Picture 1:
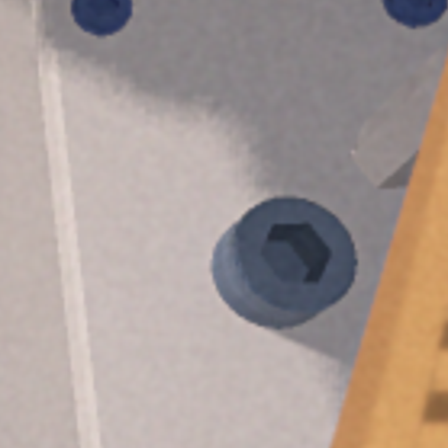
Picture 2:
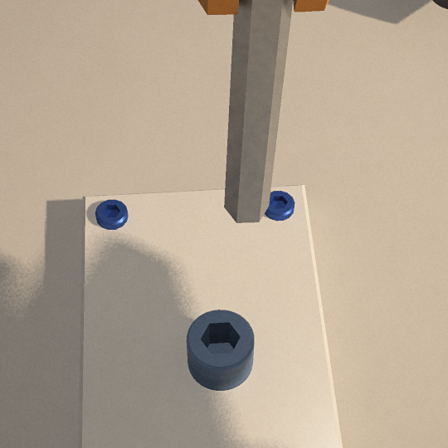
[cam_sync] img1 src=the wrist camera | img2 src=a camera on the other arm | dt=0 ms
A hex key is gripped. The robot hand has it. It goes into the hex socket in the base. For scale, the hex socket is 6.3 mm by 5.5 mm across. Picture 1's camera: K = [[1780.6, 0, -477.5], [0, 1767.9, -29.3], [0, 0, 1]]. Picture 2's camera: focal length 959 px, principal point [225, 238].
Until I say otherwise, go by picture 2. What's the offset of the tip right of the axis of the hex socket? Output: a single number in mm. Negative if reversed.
3.3
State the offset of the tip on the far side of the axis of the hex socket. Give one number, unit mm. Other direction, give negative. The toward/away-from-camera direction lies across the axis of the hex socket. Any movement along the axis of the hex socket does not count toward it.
1.0
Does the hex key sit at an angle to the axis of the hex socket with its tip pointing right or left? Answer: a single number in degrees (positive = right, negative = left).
-1
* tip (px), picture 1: [389, 156]
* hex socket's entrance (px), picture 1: [295, 252]
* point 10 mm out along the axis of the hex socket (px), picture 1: [331, 225]
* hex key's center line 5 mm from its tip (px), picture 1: [412, 135]
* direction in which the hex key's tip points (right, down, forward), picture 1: [0.12, 0.39, 0.91]
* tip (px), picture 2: [246, 208]
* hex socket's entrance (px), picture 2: [220, 338]
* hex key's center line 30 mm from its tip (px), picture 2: [260, 41]
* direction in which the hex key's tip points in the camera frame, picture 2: [-0.03, 0.55, 0.84]
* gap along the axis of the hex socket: 33.7 mm
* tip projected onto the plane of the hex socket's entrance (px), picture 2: [241, 332]
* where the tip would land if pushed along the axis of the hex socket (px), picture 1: [258, 261]
